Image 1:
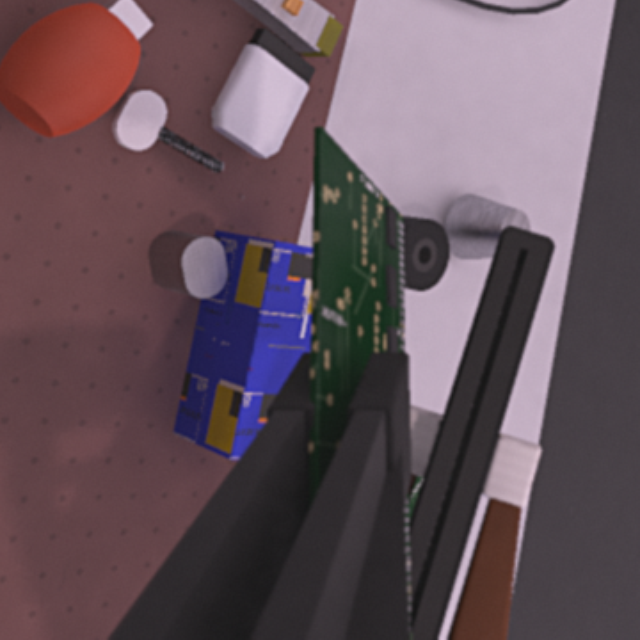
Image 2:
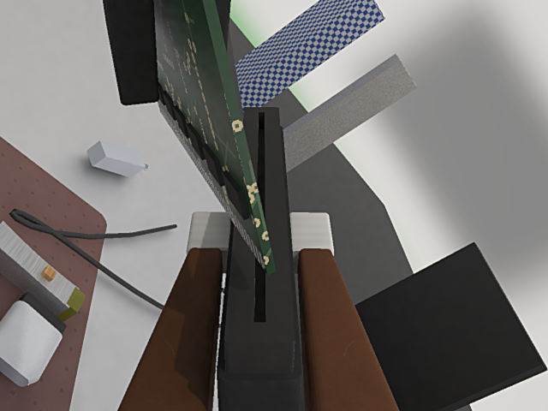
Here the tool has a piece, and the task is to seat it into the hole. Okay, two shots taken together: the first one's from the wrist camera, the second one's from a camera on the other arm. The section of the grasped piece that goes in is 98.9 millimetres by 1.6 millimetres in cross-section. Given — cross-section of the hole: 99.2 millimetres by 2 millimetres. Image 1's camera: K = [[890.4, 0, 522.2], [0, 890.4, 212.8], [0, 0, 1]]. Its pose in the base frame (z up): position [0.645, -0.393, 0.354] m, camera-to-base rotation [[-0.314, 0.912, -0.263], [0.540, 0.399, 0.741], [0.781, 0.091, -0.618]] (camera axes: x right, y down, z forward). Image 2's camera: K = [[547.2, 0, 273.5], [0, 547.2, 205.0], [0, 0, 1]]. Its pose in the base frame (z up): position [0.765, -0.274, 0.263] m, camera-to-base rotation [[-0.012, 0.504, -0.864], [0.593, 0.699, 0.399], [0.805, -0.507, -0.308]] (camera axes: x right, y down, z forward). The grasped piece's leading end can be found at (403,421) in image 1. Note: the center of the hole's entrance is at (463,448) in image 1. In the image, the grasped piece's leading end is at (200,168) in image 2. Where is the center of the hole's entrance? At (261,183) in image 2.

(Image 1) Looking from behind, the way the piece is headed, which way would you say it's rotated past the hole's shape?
Counterclockwise.

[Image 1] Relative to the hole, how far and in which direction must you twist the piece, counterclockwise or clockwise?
Twist it 20.3° clockwise.

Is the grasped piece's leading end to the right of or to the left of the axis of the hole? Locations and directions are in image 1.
Left

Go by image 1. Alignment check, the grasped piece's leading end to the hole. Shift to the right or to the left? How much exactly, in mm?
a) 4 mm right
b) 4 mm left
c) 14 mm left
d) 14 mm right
d

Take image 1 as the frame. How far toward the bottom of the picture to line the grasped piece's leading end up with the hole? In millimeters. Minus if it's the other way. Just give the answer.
6

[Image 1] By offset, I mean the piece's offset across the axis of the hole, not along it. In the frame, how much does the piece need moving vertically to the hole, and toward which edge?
6 mm, toward the bottom edge

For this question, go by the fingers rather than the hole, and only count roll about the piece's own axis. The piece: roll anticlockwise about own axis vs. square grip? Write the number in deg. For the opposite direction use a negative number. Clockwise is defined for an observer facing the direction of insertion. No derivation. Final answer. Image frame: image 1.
3.3

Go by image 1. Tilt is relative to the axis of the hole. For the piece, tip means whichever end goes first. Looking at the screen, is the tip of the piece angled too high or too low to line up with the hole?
Too low

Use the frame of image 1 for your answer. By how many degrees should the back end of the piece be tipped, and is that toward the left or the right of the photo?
11.1°, toward the right.

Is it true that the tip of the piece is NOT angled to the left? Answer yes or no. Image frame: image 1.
yes
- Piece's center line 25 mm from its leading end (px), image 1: (370,410)
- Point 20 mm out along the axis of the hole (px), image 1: (461,447)
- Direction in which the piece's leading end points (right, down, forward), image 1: [0.15, 0.31, 0.94]
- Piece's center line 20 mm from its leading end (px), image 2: (179,91)
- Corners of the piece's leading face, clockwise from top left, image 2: (162,114), (166,113), (271,265), (262,268)
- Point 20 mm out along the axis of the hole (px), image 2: (261,106)
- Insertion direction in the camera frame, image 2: [-0.02, 0.86, 0.50]
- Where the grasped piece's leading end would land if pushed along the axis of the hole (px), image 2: (201,179)
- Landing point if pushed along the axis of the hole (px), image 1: (404,421)

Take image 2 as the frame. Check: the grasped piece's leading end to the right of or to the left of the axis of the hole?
Left
